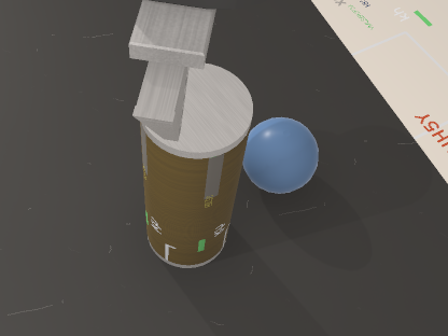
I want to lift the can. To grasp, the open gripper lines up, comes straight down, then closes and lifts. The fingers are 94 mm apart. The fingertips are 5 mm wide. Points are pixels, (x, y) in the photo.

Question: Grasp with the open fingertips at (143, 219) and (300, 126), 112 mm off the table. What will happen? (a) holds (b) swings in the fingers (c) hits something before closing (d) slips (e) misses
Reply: d
